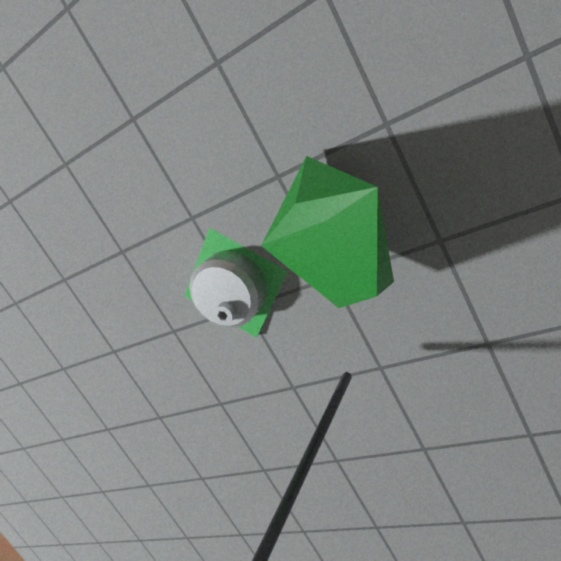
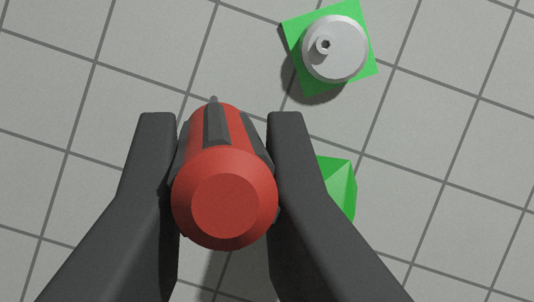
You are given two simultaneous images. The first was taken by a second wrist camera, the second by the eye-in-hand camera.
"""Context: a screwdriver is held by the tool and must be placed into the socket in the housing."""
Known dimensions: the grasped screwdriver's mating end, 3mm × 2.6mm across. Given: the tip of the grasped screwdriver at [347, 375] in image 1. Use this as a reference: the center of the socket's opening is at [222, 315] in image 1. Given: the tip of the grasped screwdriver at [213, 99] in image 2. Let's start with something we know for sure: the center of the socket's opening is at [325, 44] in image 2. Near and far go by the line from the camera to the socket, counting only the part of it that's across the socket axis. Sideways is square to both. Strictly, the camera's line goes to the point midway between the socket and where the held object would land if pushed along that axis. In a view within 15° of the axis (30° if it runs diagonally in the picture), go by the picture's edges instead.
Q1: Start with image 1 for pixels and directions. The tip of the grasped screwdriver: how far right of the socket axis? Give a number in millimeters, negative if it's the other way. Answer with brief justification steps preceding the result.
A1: Tip at [347, 375], socket at [222, 315]
Gap along the axis ≈ 1.5 mm
Pushed straight in, it lands at [348, 372]
Its miss has a component of 136.3 px right
Scale that way ≈ 3.12 px/mm
Offset = 136.3 / 3.12 = 43.7 mm
=> 43.7
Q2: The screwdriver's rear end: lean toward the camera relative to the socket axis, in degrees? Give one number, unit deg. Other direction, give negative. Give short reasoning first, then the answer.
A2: If it were straight, the screwdriver would be seen about 36° from end-on
It's seen about 38° from end-on
Its rear end leans 38 - 36 = 2° away from the camera, so its tip points toward the camera
=> -2
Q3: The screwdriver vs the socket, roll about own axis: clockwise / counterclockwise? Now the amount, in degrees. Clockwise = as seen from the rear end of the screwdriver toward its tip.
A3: Can't tell exactly from this view: somewhere between 38° clockwise and 10° clockwise. A closer look or another angle would help.
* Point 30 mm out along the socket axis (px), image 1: [177, 364]
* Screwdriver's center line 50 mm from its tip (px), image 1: [290, 494]
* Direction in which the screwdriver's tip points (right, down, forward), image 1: [0.37, -0.43, 0.83]
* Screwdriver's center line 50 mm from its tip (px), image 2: [216, 119]
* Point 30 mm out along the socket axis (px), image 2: [343, 51]
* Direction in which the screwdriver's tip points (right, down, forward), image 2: [-0.10, -0.20, 0.98]
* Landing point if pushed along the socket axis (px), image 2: [213, 98]
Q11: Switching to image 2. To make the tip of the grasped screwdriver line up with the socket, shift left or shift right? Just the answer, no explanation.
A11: Right
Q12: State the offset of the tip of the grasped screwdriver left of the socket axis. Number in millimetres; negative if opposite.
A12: 40.4
